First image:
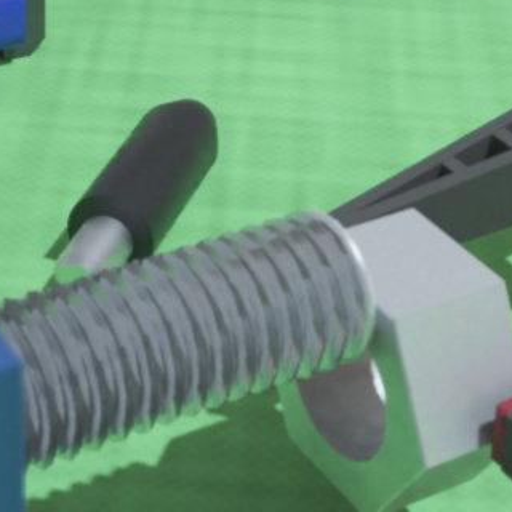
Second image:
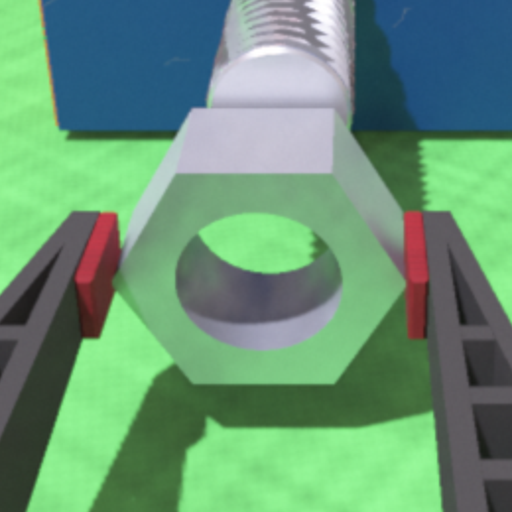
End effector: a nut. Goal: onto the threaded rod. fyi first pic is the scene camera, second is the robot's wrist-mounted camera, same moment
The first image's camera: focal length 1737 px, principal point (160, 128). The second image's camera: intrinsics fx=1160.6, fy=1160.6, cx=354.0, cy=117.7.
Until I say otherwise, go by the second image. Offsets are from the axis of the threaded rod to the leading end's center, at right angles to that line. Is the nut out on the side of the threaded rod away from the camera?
Yes
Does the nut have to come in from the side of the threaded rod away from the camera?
Yes
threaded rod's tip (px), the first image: (331, 283)
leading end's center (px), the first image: (336, 382)
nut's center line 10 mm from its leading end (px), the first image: (400, 360)
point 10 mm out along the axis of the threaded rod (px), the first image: (396, 262)
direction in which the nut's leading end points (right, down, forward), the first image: [-0.87, 0.23, -0.45]
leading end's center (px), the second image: (267, 210)
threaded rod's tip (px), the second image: (279, 114)
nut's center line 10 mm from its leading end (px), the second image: (262, 252)
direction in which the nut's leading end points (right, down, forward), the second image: [0.00, -0.47, 0.88]
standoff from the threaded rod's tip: 0.8 mm
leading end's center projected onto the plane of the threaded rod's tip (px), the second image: (268, 207)
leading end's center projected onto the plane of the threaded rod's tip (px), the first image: (331, 384)
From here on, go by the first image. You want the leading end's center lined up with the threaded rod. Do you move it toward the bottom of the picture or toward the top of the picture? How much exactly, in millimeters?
up, 11.8 mm
